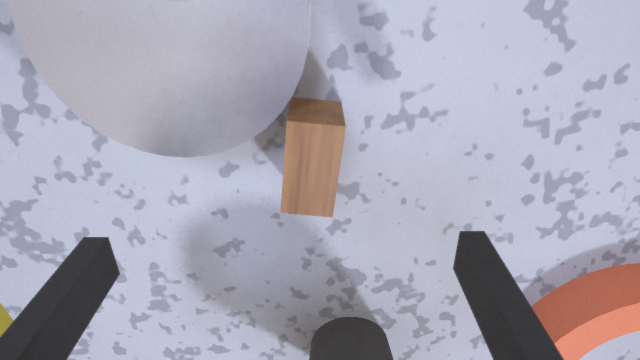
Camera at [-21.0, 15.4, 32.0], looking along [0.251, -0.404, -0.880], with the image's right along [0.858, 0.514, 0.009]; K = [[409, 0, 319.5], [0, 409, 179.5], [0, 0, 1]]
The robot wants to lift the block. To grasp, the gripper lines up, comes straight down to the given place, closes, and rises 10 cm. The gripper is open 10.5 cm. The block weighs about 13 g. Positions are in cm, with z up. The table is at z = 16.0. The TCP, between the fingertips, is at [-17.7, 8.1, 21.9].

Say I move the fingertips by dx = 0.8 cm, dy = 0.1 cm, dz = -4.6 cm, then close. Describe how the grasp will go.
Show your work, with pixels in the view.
Open fingertips: [184, 189] and [438, 185]
Their height above the table: 1.3 cm
Way in: clear.
The fingers overlap it by 1.5 cm from their tips.
Width at the pads: 2.1 cm
Once gripped, the pads press on it head-on.
Weight: about 13 g
Center of mass: [311, 156], 1.5 cm horizontally from the middle of where it's gripped
The pads can hold that.
Answer: It's held firmly, and lifts cleanly.
